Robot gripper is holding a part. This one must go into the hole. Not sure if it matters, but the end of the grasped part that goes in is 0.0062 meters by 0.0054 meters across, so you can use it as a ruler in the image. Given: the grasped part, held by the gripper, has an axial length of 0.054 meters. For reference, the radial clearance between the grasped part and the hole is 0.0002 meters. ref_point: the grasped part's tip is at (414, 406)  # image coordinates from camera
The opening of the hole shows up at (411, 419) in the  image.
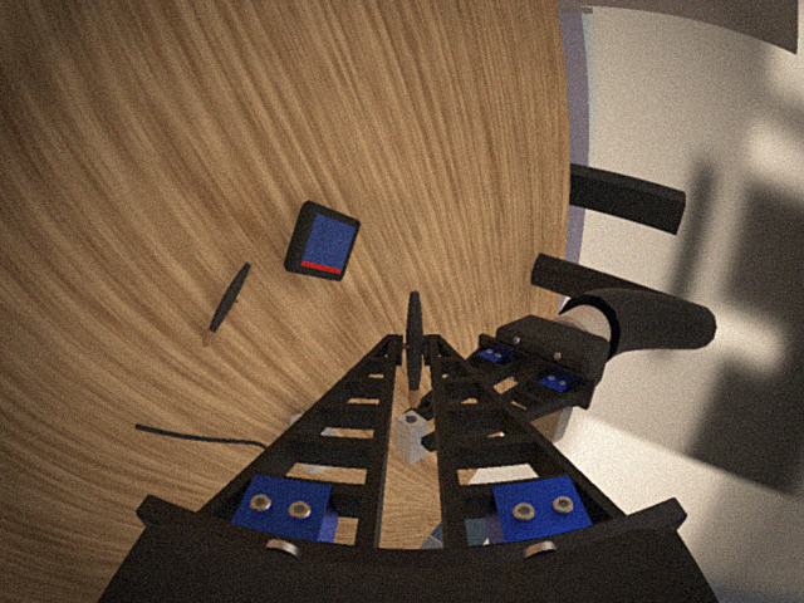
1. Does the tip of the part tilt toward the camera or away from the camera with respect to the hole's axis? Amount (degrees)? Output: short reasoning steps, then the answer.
Tip at (414, 406)
50 mm back along its center line: (414, 302)
If it were straight, that would be at (414, 302)
The difference has a component of 0.0 px away from the camera
At about 0.78 px/mm, that's 0.0 / 0.78 = 0.0 mm
Its back end leans asin(0.0 / 50) = 0° that way
Final answer: 0°
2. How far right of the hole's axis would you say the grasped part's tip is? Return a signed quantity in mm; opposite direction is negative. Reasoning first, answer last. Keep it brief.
Tip at (414, 406), hole at (411, 419)
Gap along the axis ≈ 8.5 mm
Pushed straight in, it lands at (413, 421)
Its miss has a component of 2.7 px right
Scale that way ≈ 2.13 px/mm
Offset = 2.7 / 2.13 = 1.3 mm
Final answer: 1.3
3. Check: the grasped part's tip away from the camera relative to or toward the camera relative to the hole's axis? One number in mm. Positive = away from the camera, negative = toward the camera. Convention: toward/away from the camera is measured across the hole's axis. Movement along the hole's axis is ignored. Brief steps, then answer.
Tip at (414, 406), hole at (411, 419)
Gap along the axis ≈ 8.5 mm
Pushed straight in, it lands at (413, 421)
Its miss has a component of 1.9 px toward the camera
Scale that way ≈ 1.3 px/mm
Offset = 1.9 / 1.3 = 1.5 mm
Final answer: -1.5
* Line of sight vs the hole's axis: 51°
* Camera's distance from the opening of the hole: 15.5 cm
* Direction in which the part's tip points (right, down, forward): [0.01, 0.96, 0.27]
